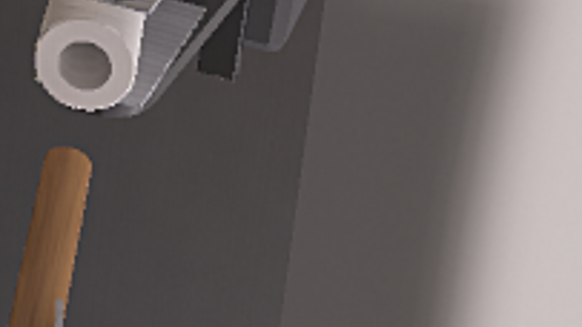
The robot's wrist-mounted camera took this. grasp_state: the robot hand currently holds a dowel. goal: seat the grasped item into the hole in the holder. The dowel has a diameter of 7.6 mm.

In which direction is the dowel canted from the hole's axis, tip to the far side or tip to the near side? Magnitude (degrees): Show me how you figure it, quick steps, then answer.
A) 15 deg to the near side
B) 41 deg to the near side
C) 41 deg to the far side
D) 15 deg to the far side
Tip at x=67, y=163
20 mm back along its center line: x=47, y=265
If it were straight, that would be at x=50, y=241
The difference has a component of 26.3 px to the far side
At about 5.16 px/mm, that's 26.3 / 5.16 = 5.1 mm
Its back end leans asin(5.1 / 20) = 15° that way, so its tip points to the near side
=> A
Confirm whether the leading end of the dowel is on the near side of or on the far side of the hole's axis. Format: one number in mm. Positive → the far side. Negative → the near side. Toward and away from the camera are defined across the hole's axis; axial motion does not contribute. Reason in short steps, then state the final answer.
Tip at x=67, y=163, hole at x=84, y=66
Gap along the axis ≈ 23.0 mm
Pushed straight in, it lands at x=84, y=88
Its miss has a component of 21.4 px to the far side
Scale that way ≈ 5.08 px/mm
Offset = 21.4 / 5.08 = 4.2 mm
=> 4.2
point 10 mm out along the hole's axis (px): x=77, y=96
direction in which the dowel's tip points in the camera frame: [0.08, -0.86, 0.50]
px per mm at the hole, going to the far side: 5.2
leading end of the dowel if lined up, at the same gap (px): x=67, y=140
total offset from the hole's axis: 4.3 mm
